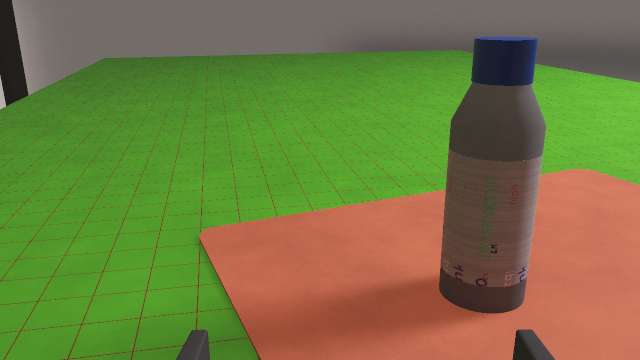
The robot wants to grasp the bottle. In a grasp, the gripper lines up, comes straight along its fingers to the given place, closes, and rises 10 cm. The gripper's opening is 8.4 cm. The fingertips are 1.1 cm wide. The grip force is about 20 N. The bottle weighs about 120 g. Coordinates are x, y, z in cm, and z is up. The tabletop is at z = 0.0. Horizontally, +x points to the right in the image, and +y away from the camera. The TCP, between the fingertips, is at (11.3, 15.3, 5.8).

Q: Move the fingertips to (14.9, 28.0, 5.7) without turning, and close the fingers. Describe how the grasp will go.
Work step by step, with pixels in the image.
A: Open fingertips: (329, 194) and (496, 193)
Their height above the table: 5.7 cm
Way in: a finger hits the bottle at (508, 216).
Answer: A finger hits the bottle on the way in.
